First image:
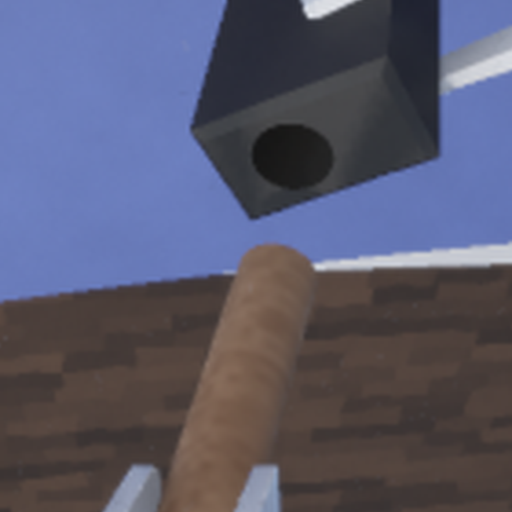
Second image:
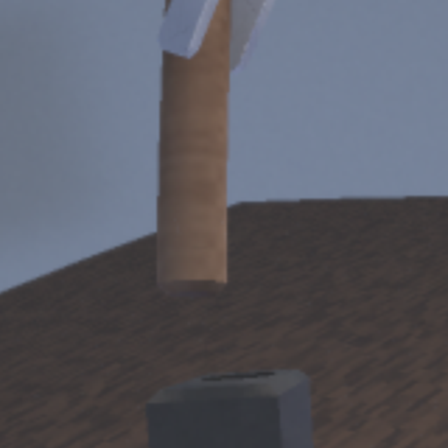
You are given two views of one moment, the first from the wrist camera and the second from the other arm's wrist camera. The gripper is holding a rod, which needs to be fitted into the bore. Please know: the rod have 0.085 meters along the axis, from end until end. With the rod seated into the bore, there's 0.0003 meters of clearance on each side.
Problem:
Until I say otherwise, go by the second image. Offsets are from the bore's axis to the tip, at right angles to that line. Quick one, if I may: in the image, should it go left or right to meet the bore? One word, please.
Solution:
right
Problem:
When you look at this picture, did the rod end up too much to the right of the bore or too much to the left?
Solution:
left
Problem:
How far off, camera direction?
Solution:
7.0 mm too far from the camera.
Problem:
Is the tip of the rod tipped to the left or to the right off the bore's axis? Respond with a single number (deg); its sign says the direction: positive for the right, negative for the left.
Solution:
-4
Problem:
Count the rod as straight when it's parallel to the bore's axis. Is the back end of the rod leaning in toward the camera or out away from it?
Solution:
away
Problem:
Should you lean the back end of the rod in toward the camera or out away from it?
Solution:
toward
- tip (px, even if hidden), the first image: (280, 266)
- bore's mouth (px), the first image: (292, 157)
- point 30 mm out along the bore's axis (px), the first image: (272, 283)
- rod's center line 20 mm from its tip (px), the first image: (252, 358)
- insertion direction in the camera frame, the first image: [0.05, -0.77, 0.64]
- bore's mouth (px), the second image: (238, 376)
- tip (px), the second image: (191, 294)
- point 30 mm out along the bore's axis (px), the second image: (228, 204)
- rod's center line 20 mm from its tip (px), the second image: (192, 186)
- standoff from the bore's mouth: 15.0 mm
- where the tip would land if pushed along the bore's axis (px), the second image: (197, 377)
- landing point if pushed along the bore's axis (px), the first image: (289, 206)
